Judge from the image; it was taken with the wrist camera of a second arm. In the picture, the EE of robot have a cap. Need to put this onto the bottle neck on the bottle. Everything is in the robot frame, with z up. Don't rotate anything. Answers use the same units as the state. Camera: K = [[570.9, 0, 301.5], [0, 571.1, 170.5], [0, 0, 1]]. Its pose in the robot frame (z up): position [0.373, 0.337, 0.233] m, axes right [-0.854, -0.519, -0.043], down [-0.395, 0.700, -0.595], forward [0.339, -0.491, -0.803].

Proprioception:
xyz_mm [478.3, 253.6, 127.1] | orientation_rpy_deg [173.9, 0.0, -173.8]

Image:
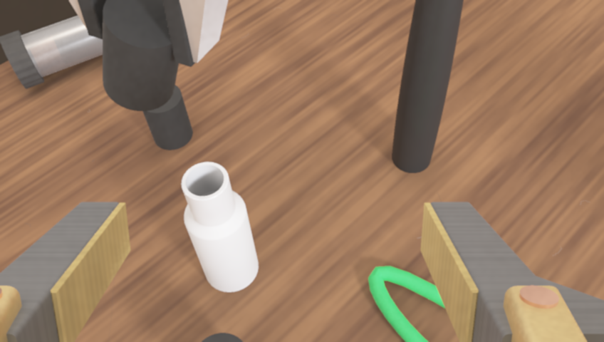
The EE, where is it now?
[478.3, 253.6, 127.1]

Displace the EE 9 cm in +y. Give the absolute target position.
[478.3, 343.6, 127.1]

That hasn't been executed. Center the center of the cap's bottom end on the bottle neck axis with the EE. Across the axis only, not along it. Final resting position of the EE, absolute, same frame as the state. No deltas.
[464.0, 252.0, 127.1]

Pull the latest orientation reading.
[173.9, 0.0, -173.8]
